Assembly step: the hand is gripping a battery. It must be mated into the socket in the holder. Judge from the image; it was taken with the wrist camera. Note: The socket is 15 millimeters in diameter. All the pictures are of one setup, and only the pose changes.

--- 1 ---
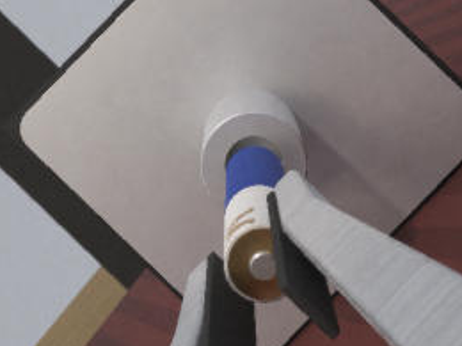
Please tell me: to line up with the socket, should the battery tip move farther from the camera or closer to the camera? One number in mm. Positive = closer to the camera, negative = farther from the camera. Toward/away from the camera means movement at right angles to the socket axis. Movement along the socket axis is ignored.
0.0
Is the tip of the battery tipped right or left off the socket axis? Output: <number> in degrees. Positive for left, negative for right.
0.0
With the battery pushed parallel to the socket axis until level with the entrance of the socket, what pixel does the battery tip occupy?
(254, 165)

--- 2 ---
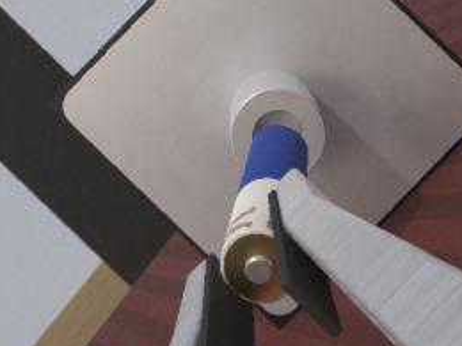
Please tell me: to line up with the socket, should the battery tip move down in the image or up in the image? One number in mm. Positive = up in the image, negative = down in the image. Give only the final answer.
-4.1
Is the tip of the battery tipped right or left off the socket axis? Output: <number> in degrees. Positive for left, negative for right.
-7.8
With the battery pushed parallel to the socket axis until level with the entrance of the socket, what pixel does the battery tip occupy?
(272, 121)

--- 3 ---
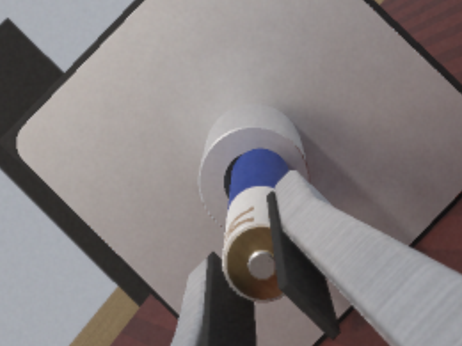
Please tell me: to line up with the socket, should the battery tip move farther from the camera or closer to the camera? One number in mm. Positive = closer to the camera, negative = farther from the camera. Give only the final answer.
-1.2
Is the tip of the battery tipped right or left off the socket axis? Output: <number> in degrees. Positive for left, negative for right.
-0.4
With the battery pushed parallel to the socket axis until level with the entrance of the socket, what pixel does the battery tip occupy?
(260, 176)

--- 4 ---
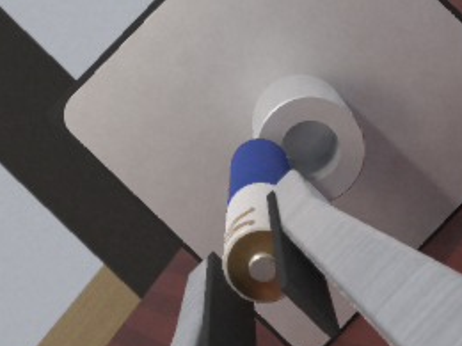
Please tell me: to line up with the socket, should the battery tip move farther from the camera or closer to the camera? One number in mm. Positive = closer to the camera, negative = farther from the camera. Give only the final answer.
0.1
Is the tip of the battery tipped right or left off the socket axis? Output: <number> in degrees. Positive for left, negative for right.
-2.1
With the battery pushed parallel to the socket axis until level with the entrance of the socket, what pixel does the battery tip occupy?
(259, 163)

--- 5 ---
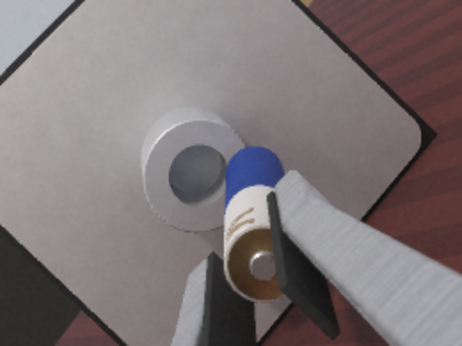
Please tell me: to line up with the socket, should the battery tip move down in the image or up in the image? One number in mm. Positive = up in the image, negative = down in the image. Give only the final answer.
-0.5
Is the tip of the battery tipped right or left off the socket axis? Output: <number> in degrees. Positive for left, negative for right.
-7.8
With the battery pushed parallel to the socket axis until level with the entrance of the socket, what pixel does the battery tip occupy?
(252, 172)

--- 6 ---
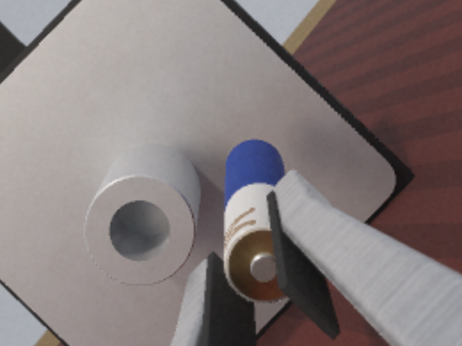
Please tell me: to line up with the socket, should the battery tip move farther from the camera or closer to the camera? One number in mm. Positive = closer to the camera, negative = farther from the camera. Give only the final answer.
-19.4
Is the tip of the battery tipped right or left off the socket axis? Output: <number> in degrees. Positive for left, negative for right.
0.7
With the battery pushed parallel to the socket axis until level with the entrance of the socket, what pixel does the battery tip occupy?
(254, 167)

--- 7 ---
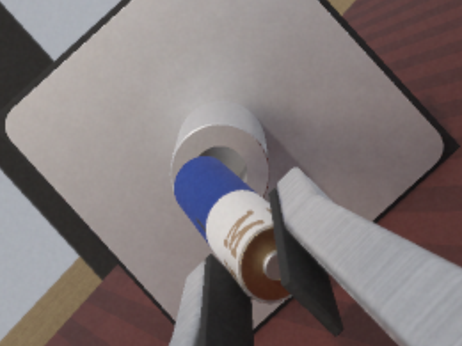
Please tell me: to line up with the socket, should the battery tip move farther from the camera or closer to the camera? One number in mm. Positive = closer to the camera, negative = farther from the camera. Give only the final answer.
-4.1
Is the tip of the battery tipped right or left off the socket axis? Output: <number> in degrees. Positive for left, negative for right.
17.1
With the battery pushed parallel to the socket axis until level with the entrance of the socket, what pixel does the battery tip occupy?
(205, 157)
